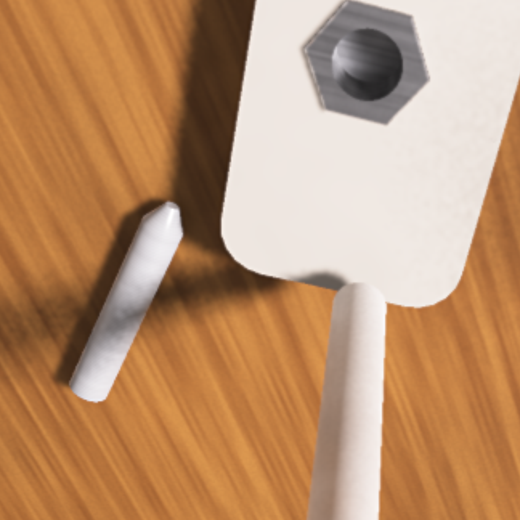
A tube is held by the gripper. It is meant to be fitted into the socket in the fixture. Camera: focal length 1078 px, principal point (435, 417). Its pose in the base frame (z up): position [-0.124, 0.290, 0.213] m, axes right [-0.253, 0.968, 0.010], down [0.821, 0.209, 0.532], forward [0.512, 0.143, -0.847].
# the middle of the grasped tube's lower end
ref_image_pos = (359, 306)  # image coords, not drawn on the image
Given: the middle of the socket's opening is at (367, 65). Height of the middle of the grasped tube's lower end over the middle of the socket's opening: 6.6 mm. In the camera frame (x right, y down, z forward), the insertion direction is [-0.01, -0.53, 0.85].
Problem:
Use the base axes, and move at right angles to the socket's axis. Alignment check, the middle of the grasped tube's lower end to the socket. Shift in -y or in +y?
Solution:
-y

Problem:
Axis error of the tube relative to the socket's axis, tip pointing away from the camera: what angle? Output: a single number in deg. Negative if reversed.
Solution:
-2

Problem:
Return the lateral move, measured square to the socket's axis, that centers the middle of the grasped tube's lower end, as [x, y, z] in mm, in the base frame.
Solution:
[-43.3, -8.4, 0.0]

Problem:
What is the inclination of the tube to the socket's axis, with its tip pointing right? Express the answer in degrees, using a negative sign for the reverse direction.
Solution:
-1

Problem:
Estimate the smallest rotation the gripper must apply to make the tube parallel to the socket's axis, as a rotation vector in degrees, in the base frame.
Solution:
[1, -2, 0]

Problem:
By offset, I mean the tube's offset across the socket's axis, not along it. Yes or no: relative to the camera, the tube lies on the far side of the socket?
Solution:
Yes
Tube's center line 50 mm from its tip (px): (347, 460)
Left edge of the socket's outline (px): (332, 59)
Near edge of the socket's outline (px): (372, 28)
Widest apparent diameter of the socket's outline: 73 px
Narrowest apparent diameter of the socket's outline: 70 px
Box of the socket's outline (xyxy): [332, 28, 402, 100]
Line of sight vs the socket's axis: 14°
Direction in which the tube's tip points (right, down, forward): [-0.02, -0.57, 0.82]
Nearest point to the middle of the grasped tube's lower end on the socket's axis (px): (365, 75)
